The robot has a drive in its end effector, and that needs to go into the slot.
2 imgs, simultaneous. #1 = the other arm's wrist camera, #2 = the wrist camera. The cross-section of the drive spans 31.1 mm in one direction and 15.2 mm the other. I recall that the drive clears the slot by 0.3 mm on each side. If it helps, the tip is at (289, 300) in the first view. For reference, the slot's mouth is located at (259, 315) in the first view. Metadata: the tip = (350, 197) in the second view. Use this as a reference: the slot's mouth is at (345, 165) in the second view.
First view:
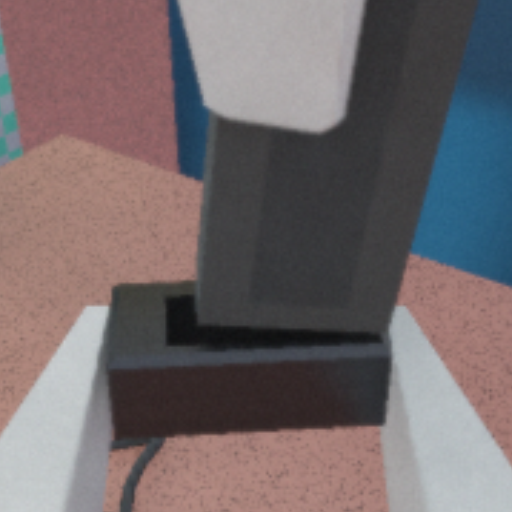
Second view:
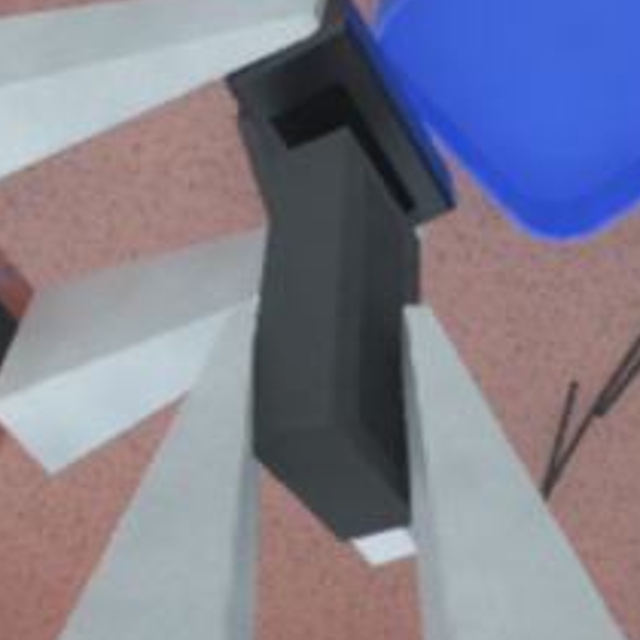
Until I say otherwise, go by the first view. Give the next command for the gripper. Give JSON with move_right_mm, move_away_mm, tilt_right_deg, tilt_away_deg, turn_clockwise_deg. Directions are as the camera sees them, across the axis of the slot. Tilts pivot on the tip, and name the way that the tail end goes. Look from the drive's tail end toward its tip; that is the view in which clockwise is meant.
{"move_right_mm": -5.0, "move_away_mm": 1.1, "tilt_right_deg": -7, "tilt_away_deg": 7, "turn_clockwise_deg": -1}
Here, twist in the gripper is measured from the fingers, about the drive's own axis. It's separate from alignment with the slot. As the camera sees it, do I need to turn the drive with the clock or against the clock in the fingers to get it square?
with
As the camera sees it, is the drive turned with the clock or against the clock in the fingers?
against
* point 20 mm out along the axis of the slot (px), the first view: (259, 208)
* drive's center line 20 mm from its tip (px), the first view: (307, 198)
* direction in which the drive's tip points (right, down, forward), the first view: [-0.11, 0.73, 0.67]
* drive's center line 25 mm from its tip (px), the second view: (346, 290)
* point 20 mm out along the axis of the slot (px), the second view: (348, 222)
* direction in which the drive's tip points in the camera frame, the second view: [0.04, -0.77, 0.64]
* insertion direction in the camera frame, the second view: [-0.02, -0.66, 0.75]
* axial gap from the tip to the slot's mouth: 3.8 mm
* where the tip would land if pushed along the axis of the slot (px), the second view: (350, 187)
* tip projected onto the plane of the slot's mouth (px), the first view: (288, 319)
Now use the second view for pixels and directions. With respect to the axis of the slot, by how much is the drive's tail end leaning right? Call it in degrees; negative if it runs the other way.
-3.9
